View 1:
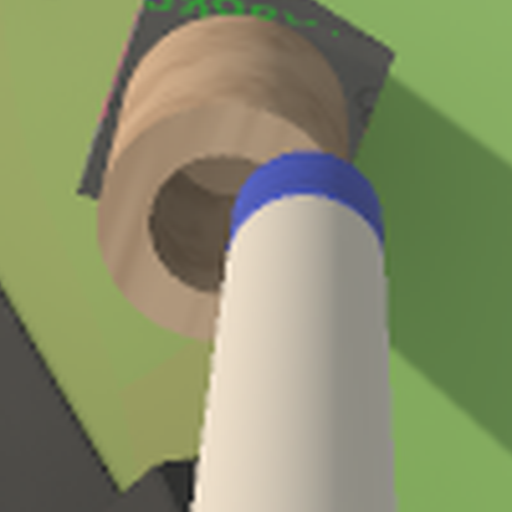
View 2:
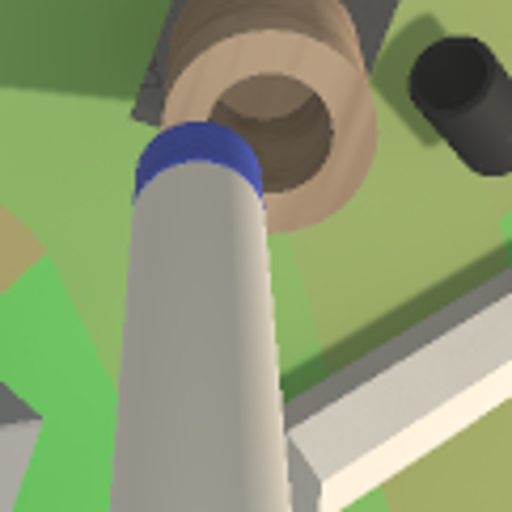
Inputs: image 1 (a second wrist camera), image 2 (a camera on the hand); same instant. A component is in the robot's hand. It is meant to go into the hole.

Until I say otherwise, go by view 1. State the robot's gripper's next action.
Move the component 8.3 mm left and 3.6 mm away from the camera. Then slide it straight in.
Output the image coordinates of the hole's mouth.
(224, 225)
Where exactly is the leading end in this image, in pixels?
(307, 218)
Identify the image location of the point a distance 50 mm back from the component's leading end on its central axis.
(298, 435)
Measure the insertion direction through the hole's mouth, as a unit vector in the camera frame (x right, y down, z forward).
[-0.01, -0.35, 0.94]
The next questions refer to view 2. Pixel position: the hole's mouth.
(269, 134)
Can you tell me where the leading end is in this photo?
(198, 176)
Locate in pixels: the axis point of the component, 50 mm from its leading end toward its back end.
(199, 372)
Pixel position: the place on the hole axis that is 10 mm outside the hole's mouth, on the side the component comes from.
(271, 161)
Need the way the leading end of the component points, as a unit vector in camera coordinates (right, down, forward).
[-0.03, -0.40, 0.92]
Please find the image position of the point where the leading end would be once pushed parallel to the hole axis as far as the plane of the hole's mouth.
(198, 159)
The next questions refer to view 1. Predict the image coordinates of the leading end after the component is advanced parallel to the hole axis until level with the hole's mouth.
(308, 196)
